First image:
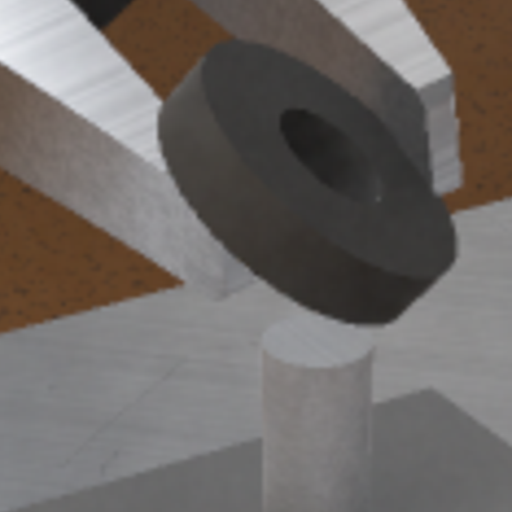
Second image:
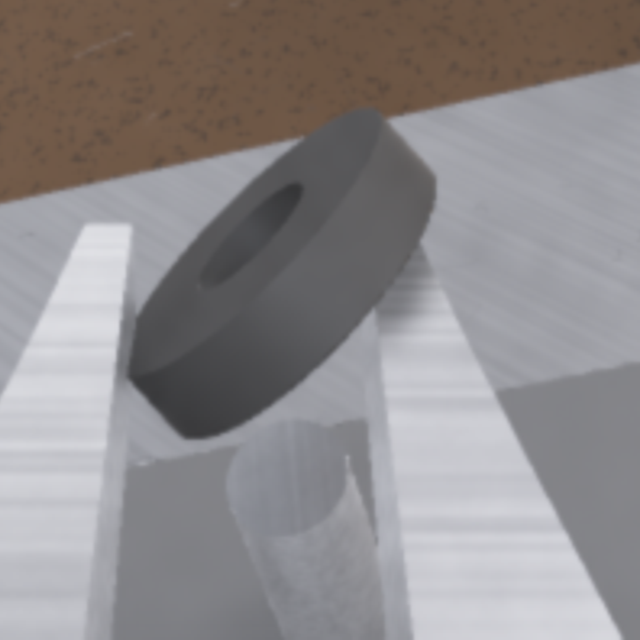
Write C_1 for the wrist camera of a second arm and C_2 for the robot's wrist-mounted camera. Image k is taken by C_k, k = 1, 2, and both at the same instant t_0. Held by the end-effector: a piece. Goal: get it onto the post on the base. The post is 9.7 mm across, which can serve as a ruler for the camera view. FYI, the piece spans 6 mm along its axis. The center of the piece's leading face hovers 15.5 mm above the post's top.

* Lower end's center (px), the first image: (282, 207)
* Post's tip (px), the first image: (317, 340)
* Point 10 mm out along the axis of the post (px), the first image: (318, 238)
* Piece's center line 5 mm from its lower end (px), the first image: (321, 166)
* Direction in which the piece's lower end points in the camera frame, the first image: [-0.54, 0.64, 0.55]
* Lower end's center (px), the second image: (307, 297)
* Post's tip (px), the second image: (287, 476)
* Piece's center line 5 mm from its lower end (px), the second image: (262, 247)
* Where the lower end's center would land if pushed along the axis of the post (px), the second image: (350, 426)
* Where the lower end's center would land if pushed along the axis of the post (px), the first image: (282, 370)
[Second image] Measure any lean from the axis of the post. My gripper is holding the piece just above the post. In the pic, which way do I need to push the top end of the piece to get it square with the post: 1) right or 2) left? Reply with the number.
1
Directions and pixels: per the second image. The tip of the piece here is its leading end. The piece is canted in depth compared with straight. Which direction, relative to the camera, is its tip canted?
Toward the camera
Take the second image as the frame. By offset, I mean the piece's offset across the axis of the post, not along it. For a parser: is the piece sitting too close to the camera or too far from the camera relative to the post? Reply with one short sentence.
It is too far from the camera.
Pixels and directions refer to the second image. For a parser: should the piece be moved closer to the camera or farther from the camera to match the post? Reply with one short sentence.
It should be moved closer to the camera.
